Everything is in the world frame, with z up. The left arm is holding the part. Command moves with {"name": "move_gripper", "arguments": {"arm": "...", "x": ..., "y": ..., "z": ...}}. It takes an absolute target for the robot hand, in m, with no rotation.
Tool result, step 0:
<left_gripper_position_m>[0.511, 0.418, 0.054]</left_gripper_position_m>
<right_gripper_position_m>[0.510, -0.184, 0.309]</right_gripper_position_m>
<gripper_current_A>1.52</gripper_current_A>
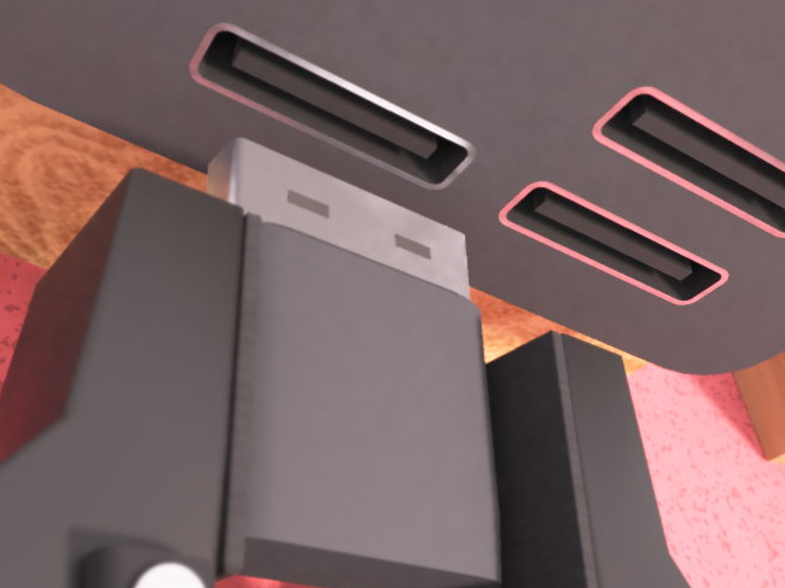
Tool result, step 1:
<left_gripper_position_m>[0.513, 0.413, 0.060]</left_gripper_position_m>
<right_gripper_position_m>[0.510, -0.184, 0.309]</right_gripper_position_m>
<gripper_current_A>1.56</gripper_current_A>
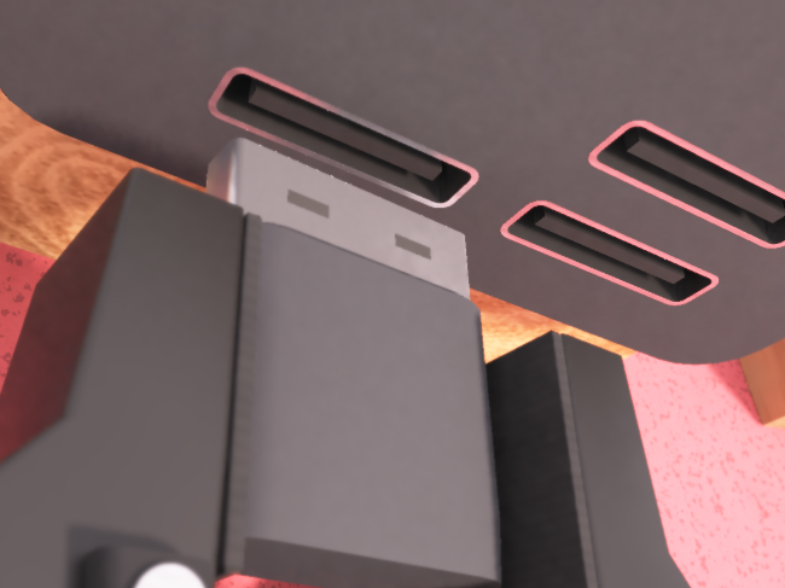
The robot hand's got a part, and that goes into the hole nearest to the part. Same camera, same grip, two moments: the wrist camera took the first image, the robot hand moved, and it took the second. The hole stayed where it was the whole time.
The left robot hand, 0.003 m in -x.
{"name": "move_gripper", "arguments": {"arm": "left", "x": 0.510, "y": 0.413, "z": 0.060}}
